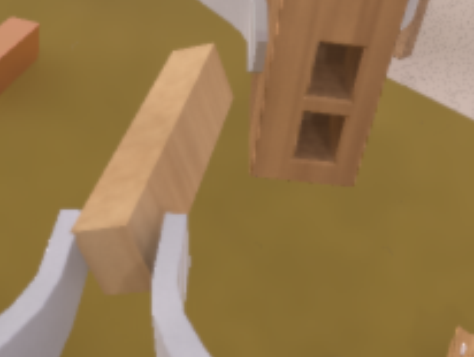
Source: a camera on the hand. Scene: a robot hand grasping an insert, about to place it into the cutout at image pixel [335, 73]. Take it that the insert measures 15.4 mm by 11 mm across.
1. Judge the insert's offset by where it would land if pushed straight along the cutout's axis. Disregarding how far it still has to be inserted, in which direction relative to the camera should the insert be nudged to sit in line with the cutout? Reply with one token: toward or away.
away
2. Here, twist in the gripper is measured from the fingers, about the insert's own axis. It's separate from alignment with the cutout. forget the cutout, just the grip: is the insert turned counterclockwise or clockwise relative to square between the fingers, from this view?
counterclockwise
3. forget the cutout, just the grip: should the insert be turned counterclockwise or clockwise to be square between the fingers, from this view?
clockwise
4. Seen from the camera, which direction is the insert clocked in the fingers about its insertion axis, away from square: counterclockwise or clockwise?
counterclockwise
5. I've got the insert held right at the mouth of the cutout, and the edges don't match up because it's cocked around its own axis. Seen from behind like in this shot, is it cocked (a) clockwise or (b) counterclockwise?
b
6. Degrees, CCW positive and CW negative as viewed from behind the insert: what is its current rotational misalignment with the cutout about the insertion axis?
25°
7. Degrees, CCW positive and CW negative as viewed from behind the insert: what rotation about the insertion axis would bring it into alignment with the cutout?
-25°
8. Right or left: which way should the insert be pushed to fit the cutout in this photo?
It should be pushed to the right.
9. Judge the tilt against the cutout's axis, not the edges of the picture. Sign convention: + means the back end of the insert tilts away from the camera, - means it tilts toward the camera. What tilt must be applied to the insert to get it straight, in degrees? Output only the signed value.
+3
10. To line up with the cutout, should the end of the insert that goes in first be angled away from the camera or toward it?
toward
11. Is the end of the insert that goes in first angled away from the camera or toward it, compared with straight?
away
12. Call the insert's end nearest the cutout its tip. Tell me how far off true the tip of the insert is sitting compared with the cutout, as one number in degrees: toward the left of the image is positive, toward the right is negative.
-10°
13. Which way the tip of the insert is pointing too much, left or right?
It points too much to the right.
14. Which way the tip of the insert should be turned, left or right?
It should be turned to the left.
